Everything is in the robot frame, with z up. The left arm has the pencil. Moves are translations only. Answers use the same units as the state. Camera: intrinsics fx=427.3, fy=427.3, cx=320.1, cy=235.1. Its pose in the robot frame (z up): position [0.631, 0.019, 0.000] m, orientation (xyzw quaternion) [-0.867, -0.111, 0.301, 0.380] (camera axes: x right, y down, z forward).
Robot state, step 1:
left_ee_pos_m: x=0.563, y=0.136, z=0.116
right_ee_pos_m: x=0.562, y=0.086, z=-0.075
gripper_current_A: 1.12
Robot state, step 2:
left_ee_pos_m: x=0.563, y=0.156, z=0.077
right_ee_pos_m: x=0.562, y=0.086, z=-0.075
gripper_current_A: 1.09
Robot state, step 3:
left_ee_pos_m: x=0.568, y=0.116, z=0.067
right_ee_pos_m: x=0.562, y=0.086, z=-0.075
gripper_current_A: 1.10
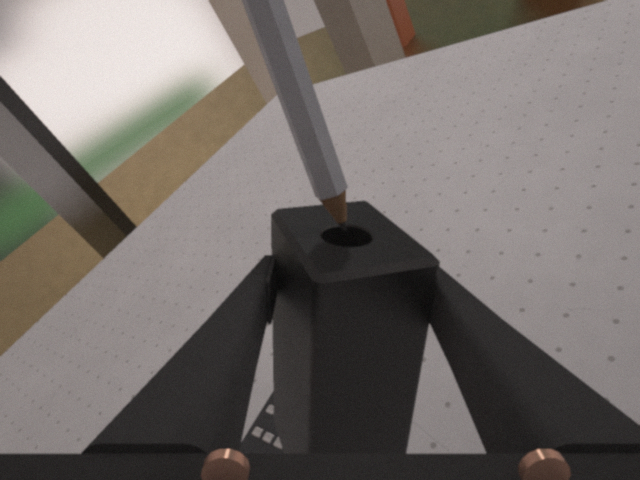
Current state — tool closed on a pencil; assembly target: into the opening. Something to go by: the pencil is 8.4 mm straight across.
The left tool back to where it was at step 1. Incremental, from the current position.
x=-0.005, y=0.020, z=0.049
